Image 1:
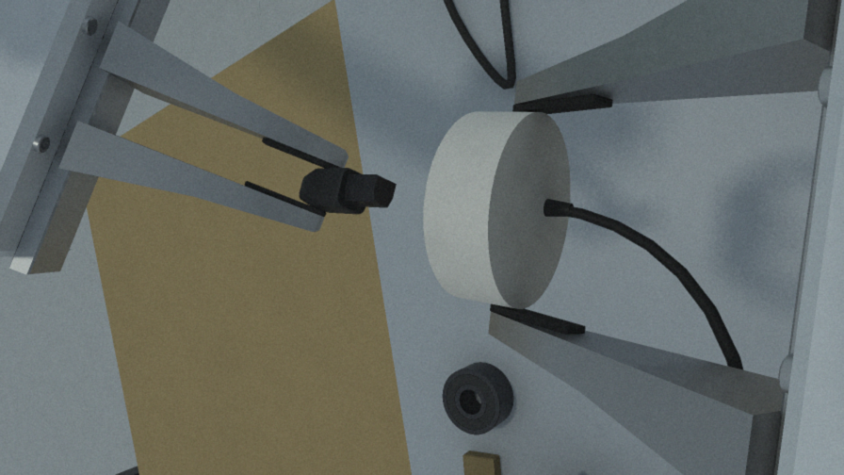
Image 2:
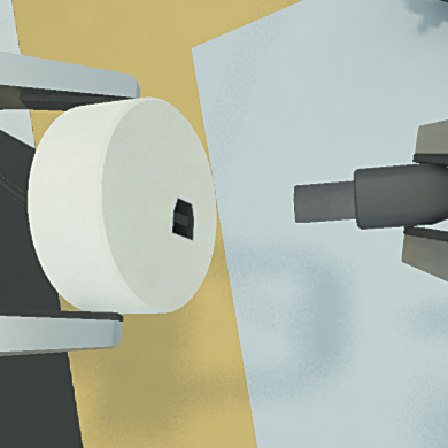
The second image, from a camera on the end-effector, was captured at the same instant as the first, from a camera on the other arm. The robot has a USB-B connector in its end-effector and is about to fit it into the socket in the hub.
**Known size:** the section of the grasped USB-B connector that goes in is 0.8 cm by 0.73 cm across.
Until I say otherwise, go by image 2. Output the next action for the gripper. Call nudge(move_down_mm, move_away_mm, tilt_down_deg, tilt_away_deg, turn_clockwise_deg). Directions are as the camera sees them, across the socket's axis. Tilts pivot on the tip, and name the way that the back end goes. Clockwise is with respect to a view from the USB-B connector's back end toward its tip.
nudge(1.3, 5.0, 0, -9, 13)
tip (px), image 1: [384, 191]
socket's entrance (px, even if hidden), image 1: [487, 202]
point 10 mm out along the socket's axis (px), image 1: [453, 199]
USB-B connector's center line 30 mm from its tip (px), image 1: [315, 190]
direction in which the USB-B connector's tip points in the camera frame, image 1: [0.74, 0.06, -0.67]
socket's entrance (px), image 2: [183, 218]
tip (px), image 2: [298, 204]
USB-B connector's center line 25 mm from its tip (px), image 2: [426, 194]
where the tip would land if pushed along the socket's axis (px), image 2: [171, 213]
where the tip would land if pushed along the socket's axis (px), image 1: [477, 200]
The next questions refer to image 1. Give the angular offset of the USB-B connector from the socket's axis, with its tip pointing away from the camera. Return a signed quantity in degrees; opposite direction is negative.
-9
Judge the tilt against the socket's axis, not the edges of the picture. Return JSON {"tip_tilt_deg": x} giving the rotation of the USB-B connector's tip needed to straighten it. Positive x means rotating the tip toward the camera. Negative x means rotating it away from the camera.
{"tip_tilt_deg": -9}
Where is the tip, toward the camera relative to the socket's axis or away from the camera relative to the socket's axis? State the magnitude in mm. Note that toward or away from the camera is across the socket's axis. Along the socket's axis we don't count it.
toward, 5.1 mm
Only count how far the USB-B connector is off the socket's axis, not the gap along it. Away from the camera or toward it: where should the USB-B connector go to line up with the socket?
Away from it
